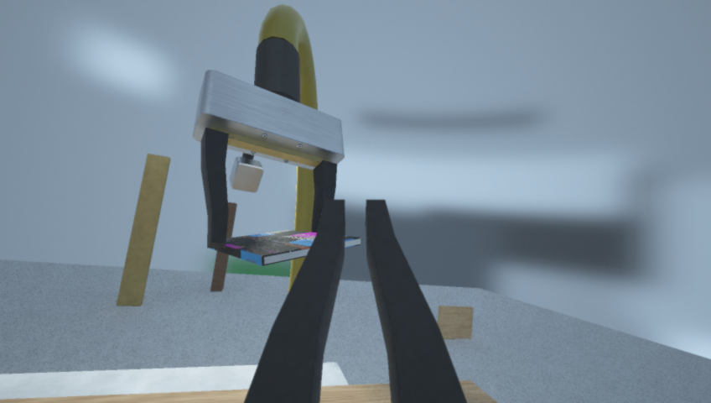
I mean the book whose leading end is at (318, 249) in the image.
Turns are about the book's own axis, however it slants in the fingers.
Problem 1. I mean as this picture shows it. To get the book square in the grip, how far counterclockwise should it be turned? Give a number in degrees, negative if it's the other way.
-12

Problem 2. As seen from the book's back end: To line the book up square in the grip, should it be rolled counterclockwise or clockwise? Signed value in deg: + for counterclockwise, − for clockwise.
12
